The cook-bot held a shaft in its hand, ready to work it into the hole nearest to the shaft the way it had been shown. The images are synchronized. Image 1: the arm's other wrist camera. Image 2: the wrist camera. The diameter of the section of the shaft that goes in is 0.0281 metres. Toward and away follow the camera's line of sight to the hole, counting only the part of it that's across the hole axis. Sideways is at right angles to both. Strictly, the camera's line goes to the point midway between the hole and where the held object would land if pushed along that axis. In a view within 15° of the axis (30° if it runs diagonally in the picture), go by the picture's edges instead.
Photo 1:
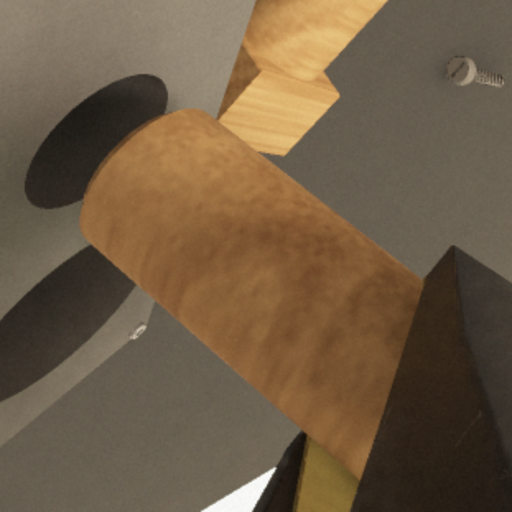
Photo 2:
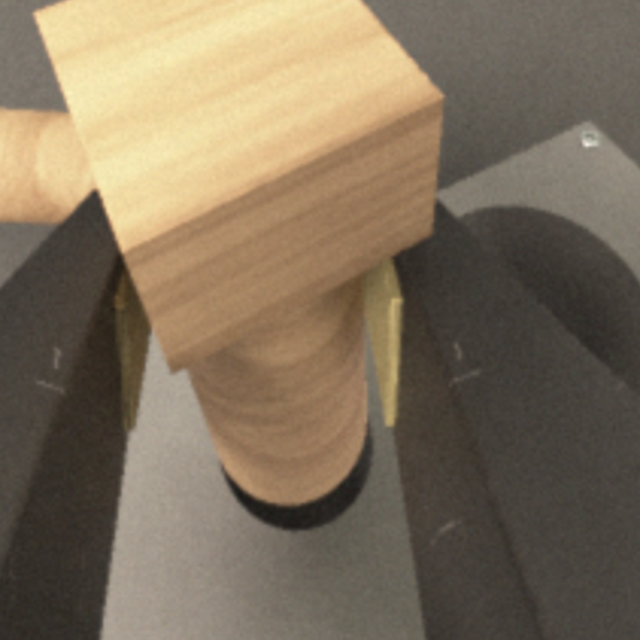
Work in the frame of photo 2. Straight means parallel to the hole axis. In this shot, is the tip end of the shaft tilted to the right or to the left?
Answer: It's tilted to the right.

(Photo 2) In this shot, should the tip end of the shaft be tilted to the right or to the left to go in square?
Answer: It should be tilted to the left.

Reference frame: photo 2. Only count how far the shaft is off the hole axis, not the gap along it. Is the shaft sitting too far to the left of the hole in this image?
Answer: Yes

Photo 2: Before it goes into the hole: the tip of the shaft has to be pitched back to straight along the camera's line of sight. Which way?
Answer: Toward the lens

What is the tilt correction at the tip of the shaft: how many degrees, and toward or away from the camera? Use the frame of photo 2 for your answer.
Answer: 3.7° toward the camera
